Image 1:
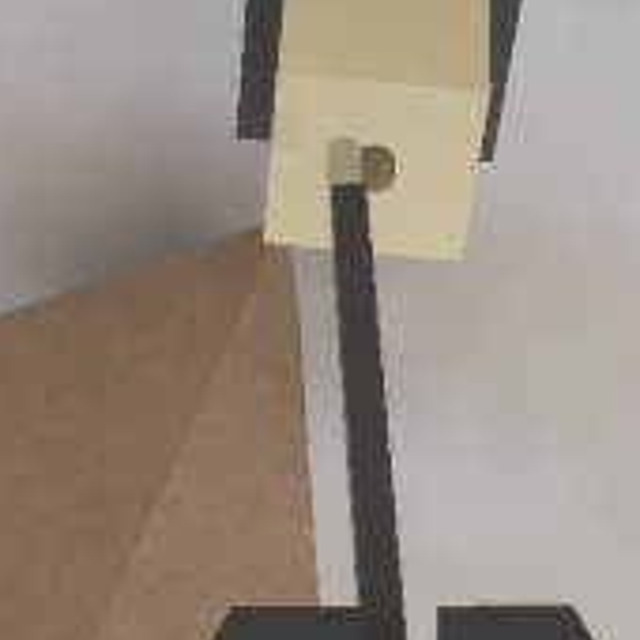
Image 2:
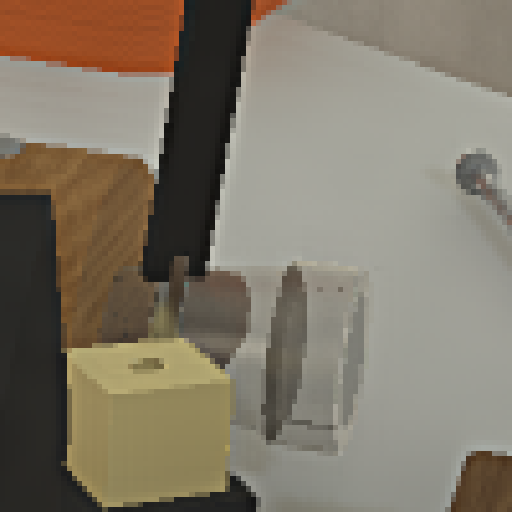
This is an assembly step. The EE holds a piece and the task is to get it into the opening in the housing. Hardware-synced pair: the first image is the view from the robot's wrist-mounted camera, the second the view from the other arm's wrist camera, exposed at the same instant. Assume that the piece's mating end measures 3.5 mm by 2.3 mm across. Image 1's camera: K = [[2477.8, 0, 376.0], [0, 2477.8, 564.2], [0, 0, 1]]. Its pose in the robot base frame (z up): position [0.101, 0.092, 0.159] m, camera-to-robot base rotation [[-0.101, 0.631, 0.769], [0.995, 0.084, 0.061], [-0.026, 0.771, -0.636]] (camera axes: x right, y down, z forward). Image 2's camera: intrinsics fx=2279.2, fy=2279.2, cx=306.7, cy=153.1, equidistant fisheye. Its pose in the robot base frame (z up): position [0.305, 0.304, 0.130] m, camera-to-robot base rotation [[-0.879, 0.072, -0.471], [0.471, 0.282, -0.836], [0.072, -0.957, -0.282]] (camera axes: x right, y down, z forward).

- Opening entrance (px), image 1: [373, 170]
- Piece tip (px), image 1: [343, 157]
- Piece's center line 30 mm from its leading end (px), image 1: [370, 496]
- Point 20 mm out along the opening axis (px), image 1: [364, 397]
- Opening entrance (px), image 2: [147, 365]
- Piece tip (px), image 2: [162, 336]
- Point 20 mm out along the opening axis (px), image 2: [156, 187]
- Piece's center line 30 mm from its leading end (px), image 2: [207, 74]
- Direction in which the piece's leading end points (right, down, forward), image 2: [-0.18, 0.93, 0.31]
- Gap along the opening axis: 2.2 mm
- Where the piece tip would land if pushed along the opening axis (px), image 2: [161, 355]
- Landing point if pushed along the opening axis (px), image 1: [345, 135]

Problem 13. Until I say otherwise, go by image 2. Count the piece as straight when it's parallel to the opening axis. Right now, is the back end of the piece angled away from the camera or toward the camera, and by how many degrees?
Toward the camera, 2.1 degrees

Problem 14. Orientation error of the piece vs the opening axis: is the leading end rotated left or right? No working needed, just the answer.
Left

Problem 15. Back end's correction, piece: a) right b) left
b

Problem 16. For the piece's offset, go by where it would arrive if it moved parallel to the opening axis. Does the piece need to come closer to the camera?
Yes.

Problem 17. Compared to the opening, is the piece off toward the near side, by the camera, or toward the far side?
Toward the far side, 3.0 mm.

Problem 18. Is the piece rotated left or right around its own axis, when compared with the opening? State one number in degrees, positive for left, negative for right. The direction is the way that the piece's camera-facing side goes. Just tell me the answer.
-6.4
